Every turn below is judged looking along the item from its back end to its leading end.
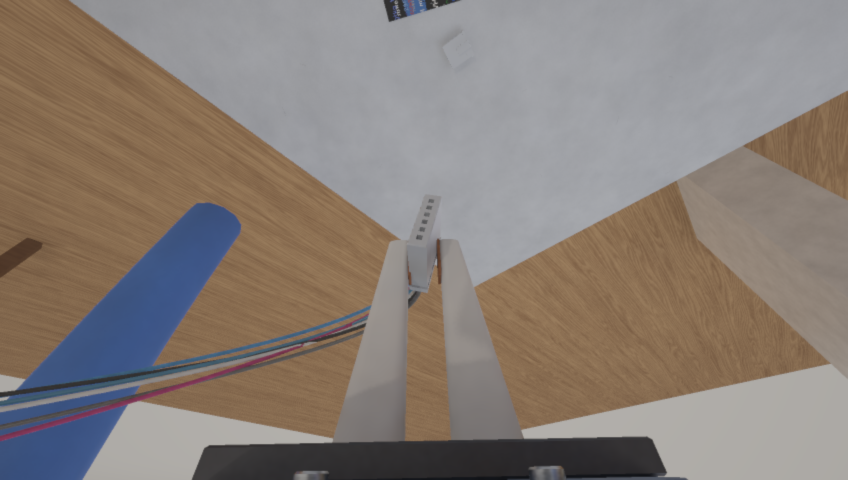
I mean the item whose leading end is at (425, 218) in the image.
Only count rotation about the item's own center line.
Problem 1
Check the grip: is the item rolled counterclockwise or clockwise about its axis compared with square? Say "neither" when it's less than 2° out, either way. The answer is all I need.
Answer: Counterclockwise
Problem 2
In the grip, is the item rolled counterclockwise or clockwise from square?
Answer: Counterclockwise
